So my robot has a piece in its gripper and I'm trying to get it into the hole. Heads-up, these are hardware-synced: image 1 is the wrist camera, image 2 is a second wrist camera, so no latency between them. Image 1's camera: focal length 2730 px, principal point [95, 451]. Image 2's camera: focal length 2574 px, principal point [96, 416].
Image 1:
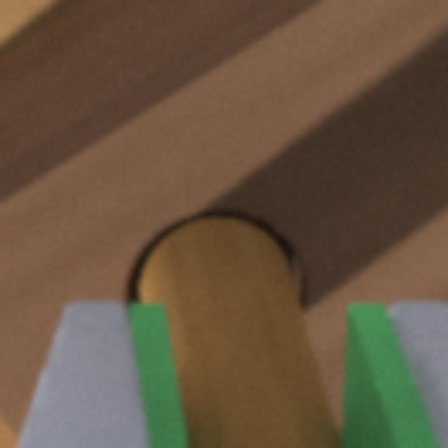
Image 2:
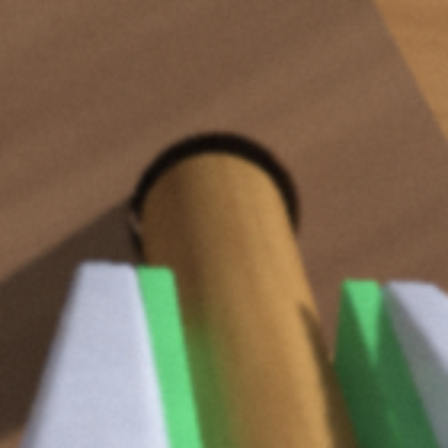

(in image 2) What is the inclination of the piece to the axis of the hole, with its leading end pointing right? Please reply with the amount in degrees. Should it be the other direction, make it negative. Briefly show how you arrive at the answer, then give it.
Leading end at [213, 224]
30 mm back along its center line: [251, 393]
If it were straight, that would be at [251, 394]
The difference has a component of 0.1 px right
At about 18.64 px/mm, that's 0.1 / 18.64 = 0.0 mm
Its back end leans asin(0.0 / 30) = 0° that way
So: 0

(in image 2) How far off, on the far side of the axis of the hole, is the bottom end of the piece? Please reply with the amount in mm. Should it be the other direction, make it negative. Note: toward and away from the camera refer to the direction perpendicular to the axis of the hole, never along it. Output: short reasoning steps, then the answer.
Image 2: leading end at [213, 224], hole at [213, 215]
Image 1: leading end at [216, 290], hole at [216, 297]
Let g be the gap along the axis, d the offset away from image 2's camera, and s the offset to the right in image 2
s ≈ -0.1 mm
In image 2 it looks 0.5 mm out along the axis: 0.31 g + 0.95 d = 0.5
In image 1 it looks -0.4 mm out along the axis: 0.33 g - 0.94 d + 0.08 s = -0.4
Solving: g = 0.2 mm, d = 0.5 mm
So: 0.5
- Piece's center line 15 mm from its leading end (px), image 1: [234, 374]
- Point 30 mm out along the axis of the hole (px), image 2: [251, 384]
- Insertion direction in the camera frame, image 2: [-0.03, -0.37, 0.93]
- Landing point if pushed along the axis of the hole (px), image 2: [213, 223]
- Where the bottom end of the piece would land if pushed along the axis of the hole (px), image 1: [216, 289]

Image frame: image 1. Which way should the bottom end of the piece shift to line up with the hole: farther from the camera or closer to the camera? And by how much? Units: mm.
0.5 mm farther

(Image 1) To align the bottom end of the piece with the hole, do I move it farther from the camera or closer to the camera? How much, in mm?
0.5 mm farther
